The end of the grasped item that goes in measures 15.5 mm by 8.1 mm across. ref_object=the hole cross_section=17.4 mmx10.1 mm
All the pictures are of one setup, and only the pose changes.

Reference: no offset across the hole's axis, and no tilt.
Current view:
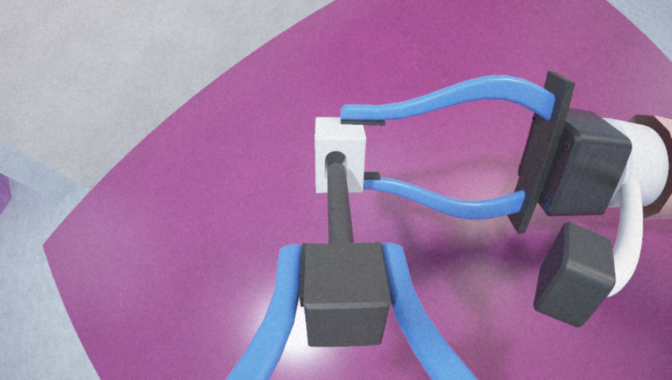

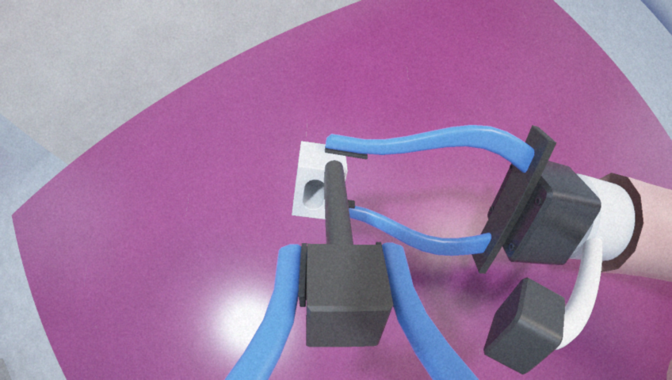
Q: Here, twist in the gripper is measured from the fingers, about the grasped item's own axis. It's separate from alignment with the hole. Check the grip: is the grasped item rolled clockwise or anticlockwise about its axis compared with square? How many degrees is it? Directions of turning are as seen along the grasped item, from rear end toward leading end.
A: Clockwise, 4 degrees
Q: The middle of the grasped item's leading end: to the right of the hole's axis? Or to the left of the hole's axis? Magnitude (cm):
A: Right, 0.9 cm
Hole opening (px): (314, 195)
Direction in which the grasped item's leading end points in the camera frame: [-0.05, -0.59, 0.81]

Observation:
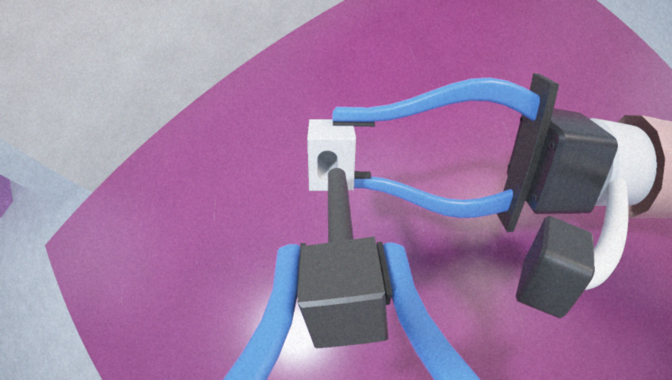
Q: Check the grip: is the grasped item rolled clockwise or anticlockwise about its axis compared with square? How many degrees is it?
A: Anticlockwise, 9 degrees
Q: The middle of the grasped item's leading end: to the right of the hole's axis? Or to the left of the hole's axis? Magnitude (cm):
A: Right, 0.5 cm
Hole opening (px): (327, 166)
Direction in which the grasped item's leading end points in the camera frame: [-0.03, -0.51, 0.86]

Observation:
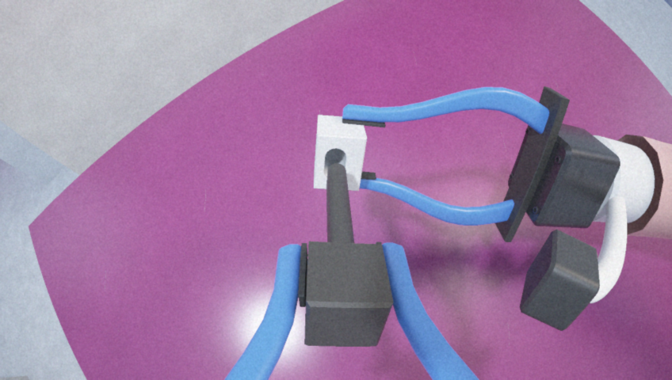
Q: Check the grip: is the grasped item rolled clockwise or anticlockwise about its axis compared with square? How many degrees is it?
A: Clockwise, 5 degrees
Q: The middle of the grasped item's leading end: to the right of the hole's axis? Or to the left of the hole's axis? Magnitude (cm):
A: 0.0 cm
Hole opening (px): (334, 165)
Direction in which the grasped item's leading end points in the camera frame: [-0.03, -0.55, 0.83]

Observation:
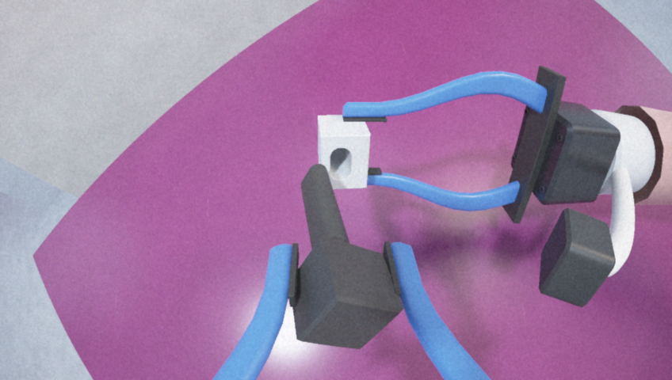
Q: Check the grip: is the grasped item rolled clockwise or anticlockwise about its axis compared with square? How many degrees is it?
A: Clockwise, 30 degrees
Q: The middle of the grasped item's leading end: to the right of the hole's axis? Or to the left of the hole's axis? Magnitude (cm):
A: Left, 1.3 cm
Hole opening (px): (340, 164)
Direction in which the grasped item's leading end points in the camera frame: [-0.18, -0.56, 0.81]

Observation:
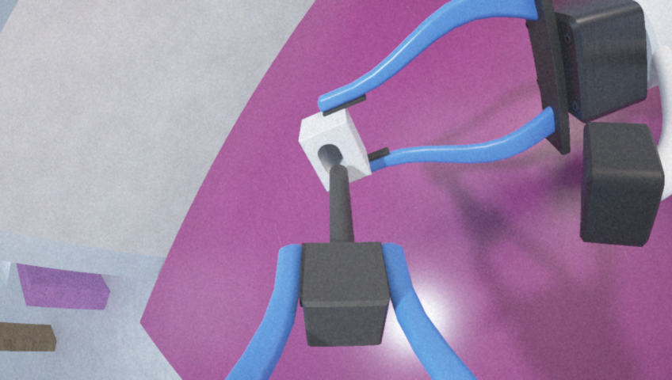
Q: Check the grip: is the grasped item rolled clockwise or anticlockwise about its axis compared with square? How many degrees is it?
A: Anticlockwise, 1 degree
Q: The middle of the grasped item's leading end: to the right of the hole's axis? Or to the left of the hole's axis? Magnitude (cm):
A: Right, 0.2 cm
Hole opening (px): (332, 161)
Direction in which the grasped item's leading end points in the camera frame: [-0.02, -0.54, 0.84]

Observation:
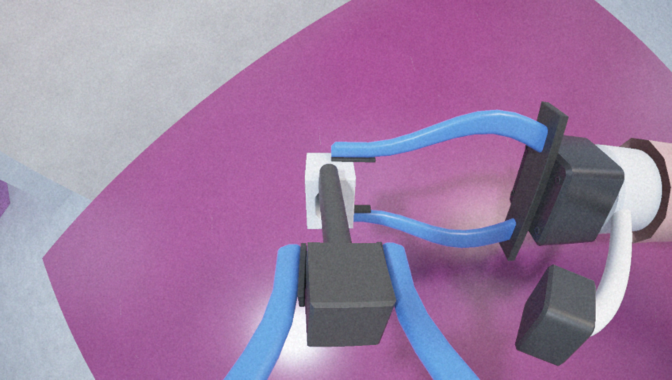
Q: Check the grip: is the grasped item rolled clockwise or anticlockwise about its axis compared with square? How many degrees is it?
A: Clockwise, 5 degrees
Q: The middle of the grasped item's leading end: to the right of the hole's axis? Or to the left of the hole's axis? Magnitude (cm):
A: Right, 0.1 cm
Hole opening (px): (326, 206)
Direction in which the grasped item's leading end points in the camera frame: [-0.09, -0.55, 0.83]
